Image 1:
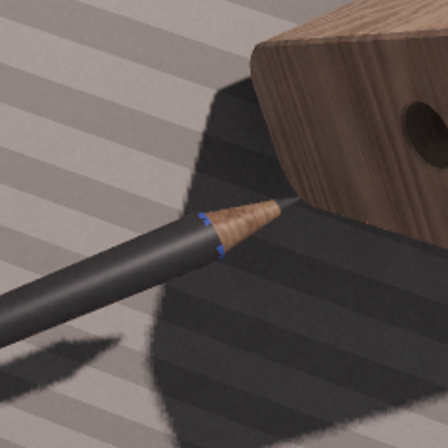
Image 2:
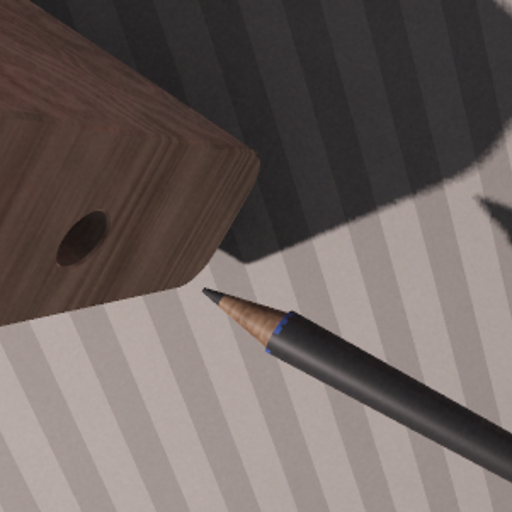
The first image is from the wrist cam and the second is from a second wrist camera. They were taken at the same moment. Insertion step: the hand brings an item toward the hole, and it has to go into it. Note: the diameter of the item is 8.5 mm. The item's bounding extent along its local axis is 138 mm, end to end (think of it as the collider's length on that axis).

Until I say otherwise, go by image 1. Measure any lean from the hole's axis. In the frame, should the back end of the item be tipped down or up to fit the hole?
up
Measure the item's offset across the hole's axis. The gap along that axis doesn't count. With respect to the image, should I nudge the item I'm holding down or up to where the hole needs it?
up
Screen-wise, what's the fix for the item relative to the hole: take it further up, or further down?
Take it further up on the screen.
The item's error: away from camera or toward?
Away from the camera.
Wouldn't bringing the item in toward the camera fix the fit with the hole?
Yes
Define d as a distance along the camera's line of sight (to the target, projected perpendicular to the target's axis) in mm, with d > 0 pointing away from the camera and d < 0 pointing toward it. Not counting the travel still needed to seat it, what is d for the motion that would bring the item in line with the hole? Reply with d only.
-2
